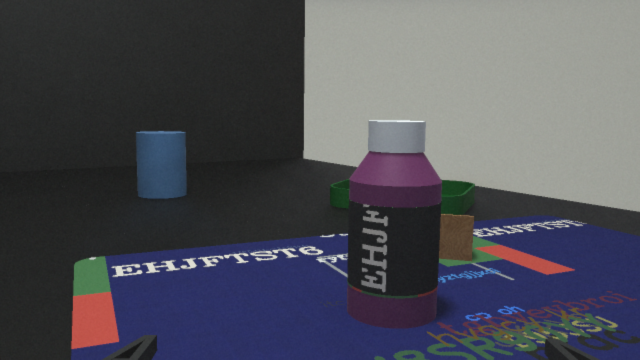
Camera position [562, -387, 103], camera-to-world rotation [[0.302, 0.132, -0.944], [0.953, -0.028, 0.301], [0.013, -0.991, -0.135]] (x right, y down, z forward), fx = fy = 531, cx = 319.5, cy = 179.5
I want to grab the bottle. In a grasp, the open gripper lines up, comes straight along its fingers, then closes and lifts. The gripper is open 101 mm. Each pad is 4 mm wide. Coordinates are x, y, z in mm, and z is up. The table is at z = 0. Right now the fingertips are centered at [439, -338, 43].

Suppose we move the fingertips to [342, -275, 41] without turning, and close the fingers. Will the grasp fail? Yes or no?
Yes
